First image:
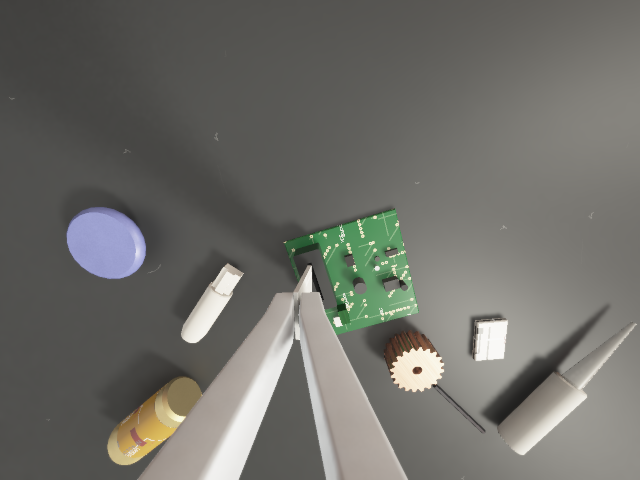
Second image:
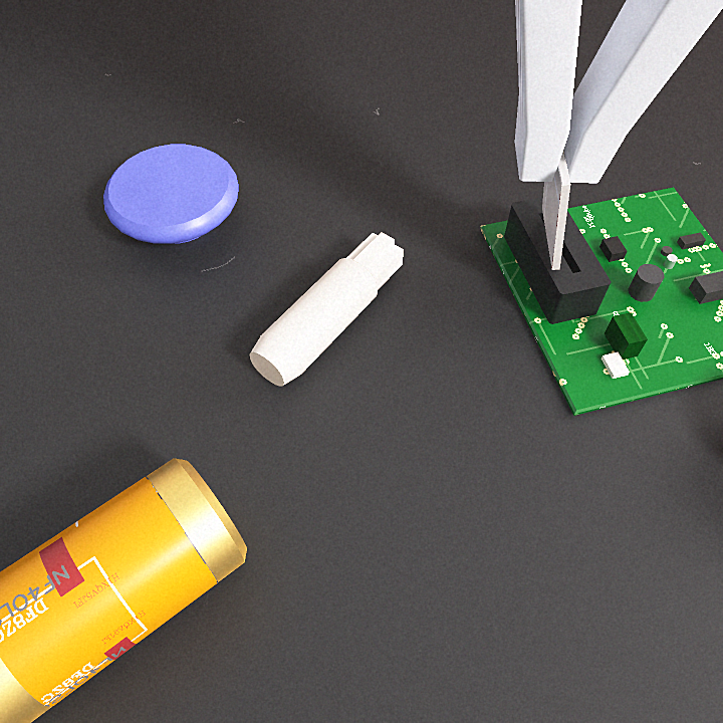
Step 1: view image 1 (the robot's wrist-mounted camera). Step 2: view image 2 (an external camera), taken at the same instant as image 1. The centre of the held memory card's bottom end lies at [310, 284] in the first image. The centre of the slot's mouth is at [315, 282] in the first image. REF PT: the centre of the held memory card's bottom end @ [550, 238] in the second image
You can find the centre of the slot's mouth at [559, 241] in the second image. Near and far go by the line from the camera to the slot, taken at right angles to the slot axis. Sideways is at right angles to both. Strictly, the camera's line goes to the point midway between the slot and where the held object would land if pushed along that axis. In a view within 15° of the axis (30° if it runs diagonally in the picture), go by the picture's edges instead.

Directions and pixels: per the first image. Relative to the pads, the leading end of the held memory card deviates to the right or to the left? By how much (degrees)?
Right, 10 deg
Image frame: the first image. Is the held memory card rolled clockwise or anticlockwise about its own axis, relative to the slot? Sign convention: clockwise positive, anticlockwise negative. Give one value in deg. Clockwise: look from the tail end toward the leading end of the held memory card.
+17
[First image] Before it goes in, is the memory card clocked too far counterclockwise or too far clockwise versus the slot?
clockwise
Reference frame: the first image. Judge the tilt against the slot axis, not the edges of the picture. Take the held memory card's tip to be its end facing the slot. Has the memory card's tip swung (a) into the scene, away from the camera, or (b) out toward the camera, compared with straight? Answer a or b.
b
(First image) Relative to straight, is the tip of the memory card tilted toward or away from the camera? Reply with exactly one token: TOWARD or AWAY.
TOWARD
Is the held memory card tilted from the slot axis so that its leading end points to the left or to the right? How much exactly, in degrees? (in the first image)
Right, 9 deg
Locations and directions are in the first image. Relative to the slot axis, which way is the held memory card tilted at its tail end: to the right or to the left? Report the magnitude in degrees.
Left, 9 deg
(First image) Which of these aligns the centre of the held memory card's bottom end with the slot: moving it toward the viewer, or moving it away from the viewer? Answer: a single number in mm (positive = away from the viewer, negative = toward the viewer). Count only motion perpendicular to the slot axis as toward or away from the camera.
-1.0
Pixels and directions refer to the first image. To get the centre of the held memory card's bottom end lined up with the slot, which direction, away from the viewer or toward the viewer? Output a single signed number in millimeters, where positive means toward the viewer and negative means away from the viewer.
+1.0
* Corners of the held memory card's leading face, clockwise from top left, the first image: [307, 265], [311, 265], [312, 303], [309, 303]
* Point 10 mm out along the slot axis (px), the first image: [315, 290]
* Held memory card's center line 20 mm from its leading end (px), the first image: [302, 303]
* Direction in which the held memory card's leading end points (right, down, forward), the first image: [0.15, -0.27, 0.95]
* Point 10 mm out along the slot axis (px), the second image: [567, 216]
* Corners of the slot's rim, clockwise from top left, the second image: [538, 213], [546, 211], [581, 271], [572, 273]
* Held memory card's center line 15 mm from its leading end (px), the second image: [554, 200]
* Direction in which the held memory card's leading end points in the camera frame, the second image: [0.16, 0.54, 0.83]
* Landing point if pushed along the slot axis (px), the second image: [549, 243]
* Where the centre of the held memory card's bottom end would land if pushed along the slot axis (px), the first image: [310, 283]
